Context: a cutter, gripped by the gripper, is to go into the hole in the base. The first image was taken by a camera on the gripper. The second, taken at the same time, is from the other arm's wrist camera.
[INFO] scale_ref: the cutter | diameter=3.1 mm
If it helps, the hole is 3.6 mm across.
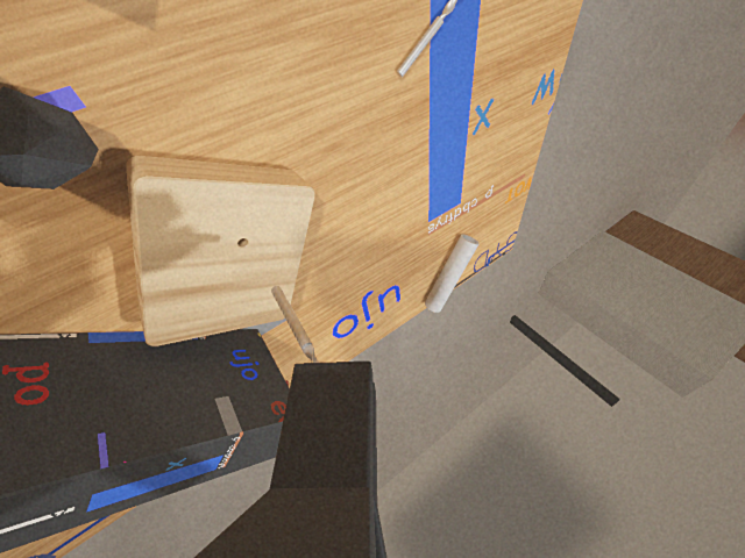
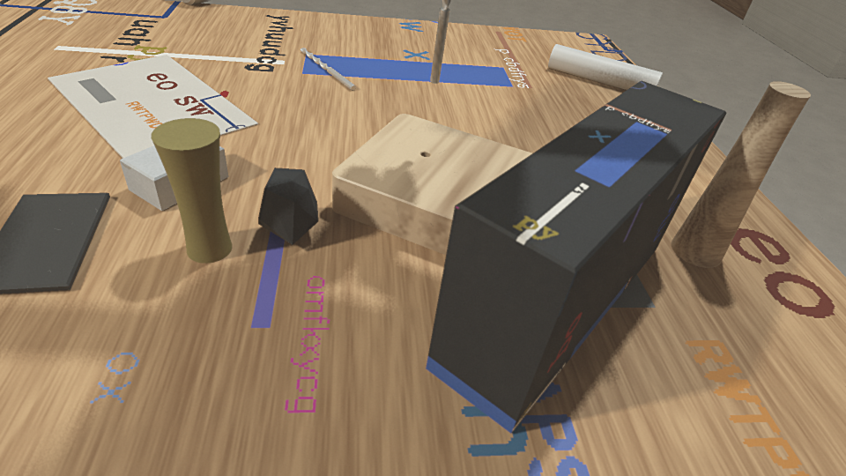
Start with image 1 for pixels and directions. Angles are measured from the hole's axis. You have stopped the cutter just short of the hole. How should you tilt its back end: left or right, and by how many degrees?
Right, 3°
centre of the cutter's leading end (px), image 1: [275, 289]
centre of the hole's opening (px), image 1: [243, 243]
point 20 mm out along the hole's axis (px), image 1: [264, 276]
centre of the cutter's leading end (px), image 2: [434, 82]
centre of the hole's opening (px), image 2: [425, 153]
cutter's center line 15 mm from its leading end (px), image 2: [440, 37]
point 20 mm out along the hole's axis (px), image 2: [432, 103]
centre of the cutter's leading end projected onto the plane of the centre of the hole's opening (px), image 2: [425, 152]
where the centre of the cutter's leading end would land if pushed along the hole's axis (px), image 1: [245, 242]
